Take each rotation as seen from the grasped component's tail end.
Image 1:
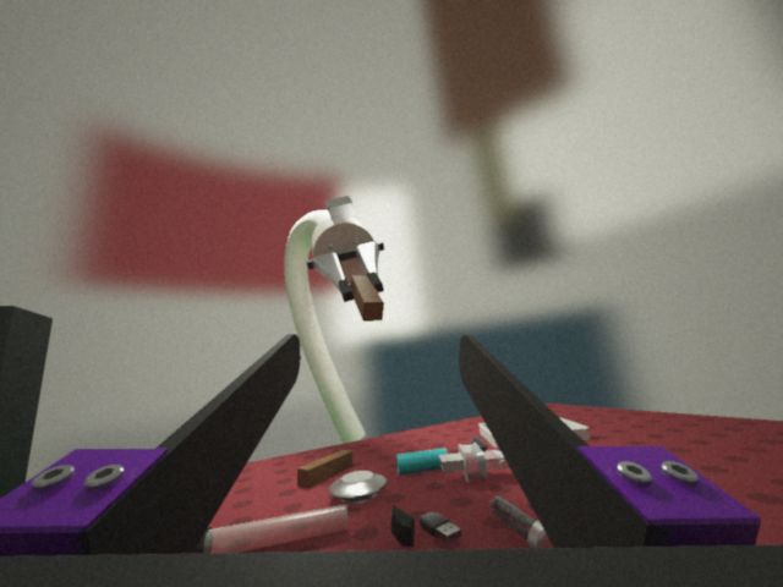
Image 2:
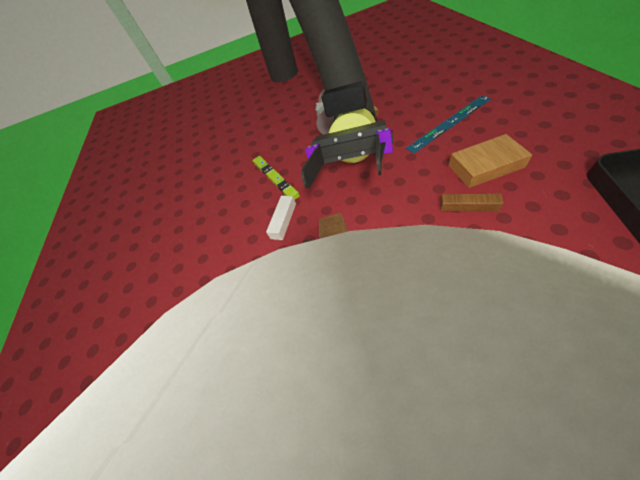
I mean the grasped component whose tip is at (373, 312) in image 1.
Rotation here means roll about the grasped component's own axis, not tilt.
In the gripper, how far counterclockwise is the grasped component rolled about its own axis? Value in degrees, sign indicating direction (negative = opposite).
17.1

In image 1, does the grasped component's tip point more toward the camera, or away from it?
Toward

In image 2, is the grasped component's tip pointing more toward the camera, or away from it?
Away

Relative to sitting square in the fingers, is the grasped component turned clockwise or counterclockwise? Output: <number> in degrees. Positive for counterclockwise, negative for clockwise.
17.1
